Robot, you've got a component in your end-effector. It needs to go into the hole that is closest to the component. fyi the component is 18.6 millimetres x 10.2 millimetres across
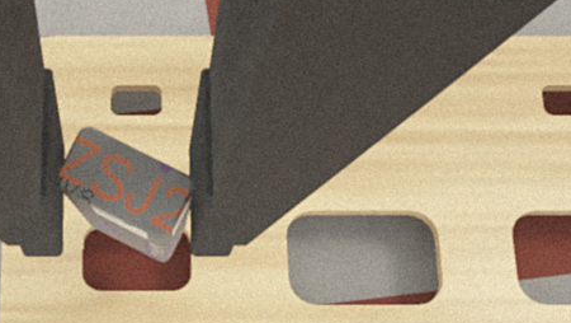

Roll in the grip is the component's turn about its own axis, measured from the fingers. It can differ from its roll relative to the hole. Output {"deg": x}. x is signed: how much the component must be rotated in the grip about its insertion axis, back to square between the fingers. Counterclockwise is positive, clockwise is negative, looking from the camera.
{"deg": 27.2}
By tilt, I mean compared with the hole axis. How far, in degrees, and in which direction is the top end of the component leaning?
2.0° to the left
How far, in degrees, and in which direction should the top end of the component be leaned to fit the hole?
2.0° to the right
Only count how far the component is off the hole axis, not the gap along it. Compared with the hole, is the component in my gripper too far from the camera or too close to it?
It's too far from the camera.
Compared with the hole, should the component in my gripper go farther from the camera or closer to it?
It should go closer to the camera.
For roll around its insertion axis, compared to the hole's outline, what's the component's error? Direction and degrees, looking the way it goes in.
Clockwise 27.5°
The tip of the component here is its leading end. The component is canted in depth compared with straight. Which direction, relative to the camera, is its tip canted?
Away from the camera
